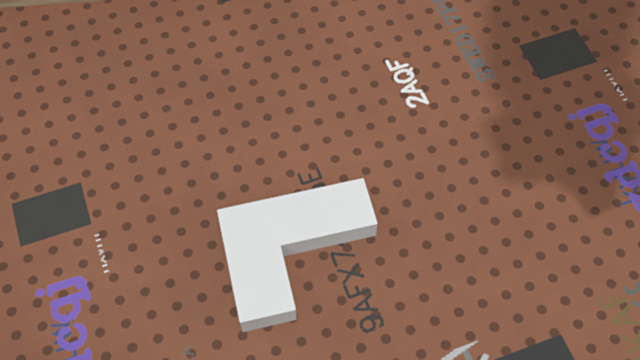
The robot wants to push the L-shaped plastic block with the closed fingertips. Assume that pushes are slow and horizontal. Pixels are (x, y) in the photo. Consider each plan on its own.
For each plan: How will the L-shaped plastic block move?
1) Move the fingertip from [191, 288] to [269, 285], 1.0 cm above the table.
It slides, and turns counterclockwise by about 20° (seen from above).
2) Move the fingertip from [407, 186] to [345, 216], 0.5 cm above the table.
It slides along with almost no turn.
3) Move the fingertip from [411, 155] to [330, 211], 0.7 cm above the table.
It slides along with almost no turn.
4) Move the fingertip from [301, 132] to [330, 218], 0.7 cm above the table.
It slides, and turns clockwise by about 20° (seen from above).
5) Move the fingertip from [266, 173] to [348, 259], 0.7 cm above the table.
It slides, and turns clockwise by about 45° (seen from above).
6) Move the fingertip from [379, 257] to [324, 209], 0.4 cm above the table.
It slides, and turns counterclockwise by about 30° (seen from above).
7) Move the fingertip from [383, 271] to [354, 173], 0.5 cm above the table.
It slides, and turns counterclockwise by about 40° (seen from above).
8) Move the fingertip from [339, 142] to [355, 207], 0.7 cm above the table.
It slides, and turns clockwise by about 15° (seen from above).
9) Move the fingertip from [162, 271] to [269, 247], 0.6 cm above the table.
It slides along with almost no turn.
